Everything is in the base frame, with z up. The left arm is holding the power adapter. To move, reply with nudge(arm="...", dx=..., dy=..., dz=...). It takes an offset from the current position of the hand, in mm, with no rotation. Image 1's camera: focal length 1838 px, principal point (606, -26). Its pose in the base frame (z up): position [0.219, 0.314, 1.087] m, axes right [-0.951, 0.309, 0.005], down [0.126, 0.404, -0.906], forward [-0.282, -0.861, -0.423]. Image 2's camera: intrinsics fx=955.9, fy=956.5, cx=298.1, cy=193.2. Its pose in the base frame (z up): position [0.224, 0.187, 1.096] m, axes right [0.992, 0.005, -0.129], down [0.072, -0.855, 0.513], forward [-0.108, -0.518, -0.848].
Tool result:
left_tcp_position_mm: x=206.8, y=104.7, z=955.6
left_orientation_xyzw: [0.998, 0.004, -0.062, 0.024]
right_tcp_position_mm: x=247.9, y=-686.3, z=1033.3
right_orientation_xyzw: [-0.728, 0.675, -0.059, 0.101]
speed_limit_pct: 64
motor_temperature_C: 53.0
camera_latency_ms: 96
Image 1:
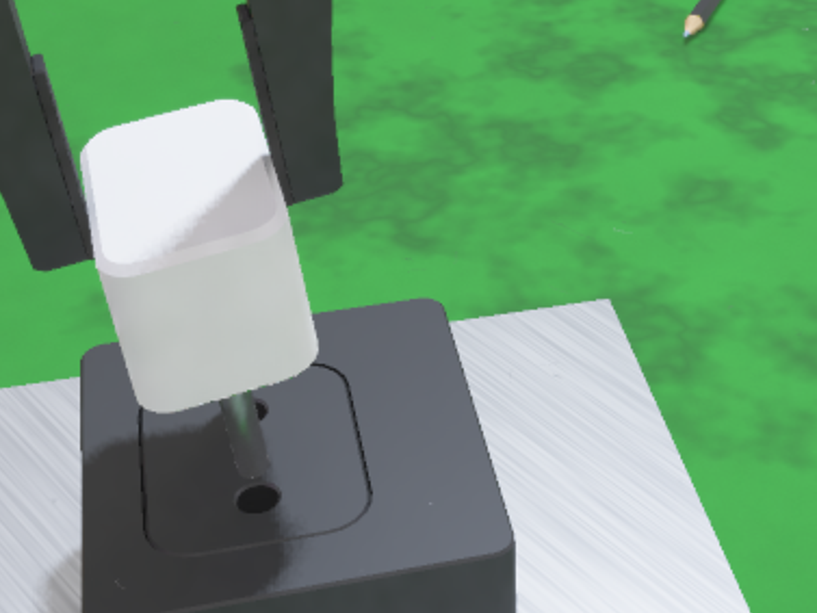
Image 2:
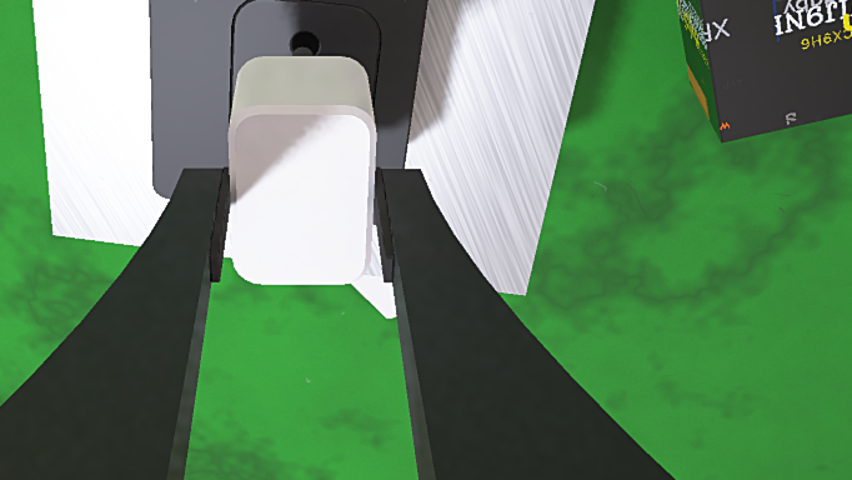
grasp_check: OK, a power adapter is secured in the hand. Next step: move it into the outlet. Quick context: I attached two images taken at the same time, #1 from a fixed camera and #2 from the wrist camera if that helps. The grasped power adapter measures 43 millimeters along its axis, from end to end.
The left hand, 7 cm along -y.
nudge(arm="left", dx=0.0, dy=-70.0, dz=0.0)
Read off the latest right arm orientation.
[-0.728, 0.675, -0.059, 0.101]
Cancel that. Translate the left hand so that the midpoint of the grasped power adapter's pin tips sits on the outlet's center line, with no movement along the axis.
nudge(arm="left", dx=-0.7, dy=0.6, dz=0.0)
